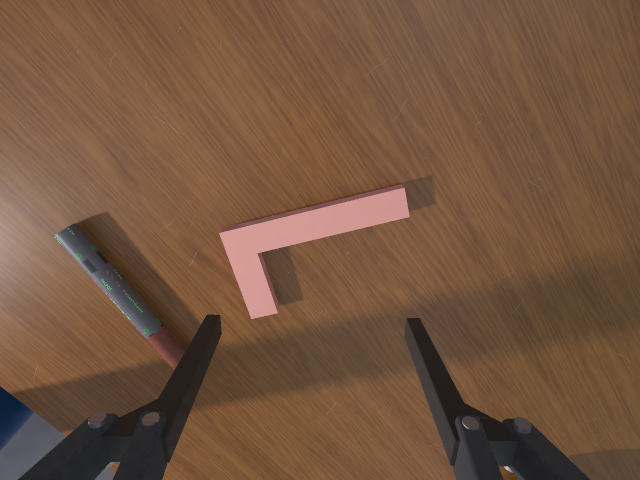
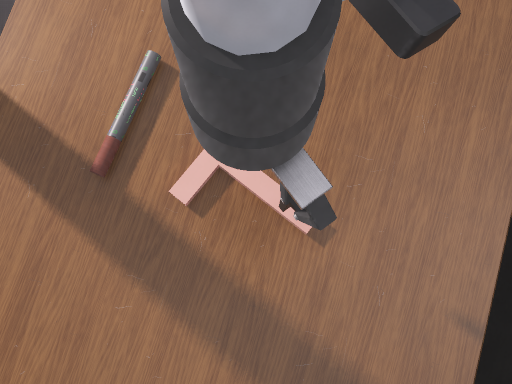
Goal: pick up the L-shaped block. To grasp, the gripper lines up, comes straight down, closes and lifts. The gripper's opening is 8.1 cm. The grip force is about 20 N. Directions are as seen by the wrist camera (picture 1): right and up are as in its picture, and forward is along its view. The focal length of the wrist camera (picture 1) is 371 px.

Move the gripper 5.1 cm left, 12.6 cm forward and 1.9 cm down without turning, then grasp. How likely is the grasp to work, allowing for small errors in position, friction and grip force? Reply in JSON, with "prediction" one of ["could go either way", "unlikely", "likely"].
{"prediction": "could go either way"}

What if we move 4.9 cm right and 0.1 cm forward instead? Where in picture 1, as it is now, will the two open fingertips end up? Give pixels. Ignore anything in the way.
(332, 324) and (515, 327)

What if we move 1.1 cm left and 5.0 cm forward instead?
(226, 303) and (366, 306)

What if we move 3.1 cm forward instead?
(236, 311) and (391, 313)

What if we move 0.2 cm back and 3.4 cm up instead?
(219, 247) and (406, 251)
